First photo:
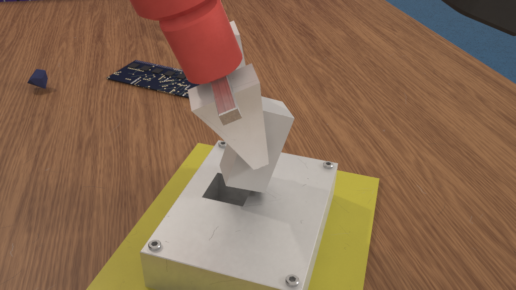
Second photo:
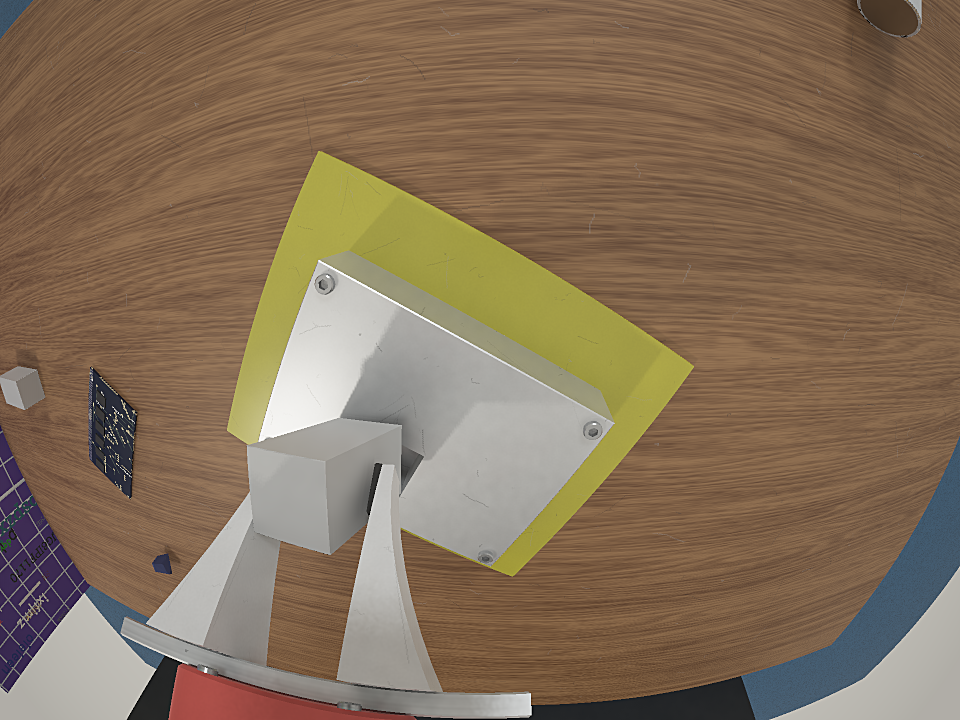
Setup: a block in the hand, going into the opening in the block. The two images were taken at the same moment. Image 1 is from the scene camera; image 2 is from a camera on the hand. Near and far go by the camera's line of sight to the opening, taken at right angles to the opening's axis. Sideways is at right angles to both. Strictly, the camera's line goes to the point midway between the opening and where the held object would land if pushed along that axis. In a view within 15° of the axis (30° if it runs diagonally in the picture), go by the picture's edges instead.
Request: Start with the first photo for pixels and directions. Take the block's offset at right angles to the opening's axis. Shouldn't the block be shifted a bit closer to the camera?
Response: Yes
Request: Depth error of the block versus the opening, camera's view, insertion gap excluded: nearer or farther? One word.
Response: farther
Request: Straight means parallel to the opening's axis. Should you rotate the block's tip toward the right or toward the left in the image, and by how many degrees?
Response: Toward the right, 18°
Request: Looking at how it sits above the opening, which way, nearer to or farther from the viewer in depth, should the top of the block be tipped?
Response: Toward the viewer
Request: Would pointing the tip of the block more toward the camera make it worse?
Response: Yes
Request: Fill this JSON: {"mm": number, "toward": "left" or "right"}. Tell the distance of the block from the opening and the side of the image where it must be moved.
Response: {"mm": 7.0, "toward": "left"}
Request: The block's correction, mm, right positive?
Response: -7.0 mm
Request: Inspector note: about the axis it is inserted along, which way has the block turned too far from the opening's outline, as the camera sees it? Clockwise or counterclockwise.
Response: counterclockwise
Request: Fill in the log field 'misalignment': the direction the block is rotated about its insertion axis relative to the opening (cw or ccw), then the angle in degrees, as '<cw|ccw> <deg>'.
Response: ccw 29
